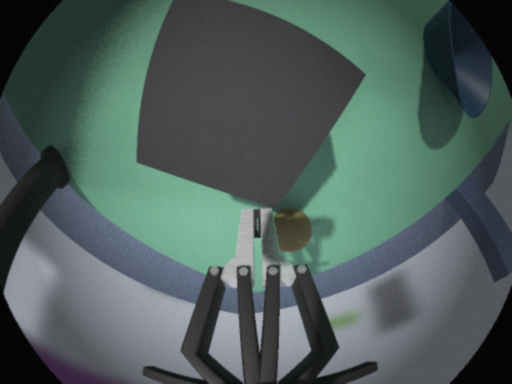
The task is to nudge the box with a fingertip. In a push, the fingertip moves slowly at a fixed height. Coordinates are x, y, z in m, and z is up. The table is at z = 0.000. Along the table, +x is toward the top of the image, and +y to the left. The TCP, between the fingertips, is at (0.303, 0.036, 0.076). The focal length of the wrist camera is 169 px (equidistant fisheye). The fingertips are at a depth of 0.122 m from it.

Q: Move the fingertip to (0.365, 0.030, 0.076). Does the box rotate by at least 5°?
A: Yes

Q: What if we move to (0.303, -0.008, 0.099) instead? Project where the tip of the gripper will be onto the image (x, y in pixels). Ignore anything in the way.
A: (323, 240)

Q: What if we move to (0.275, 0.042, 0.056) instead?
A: (250, 220)
